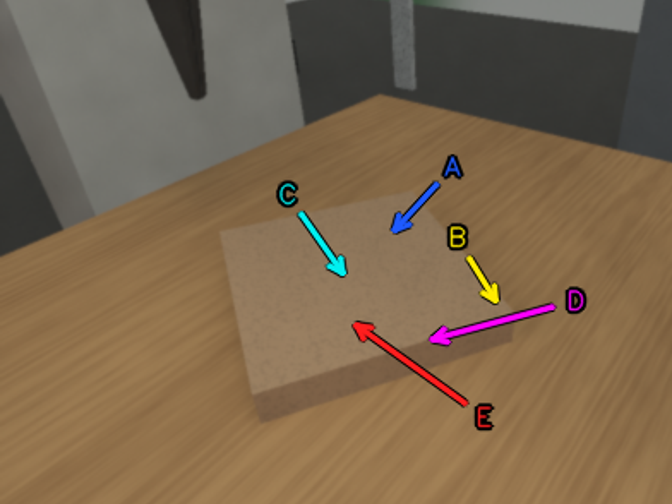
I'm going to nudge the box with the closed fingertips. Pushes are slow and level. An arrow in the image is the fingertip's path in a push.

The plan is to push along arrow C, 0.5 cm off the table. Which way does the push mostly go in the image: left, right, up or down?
down

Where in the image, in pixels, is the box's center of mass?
(352, 281)

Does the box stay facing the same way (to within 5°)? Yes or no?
Yes
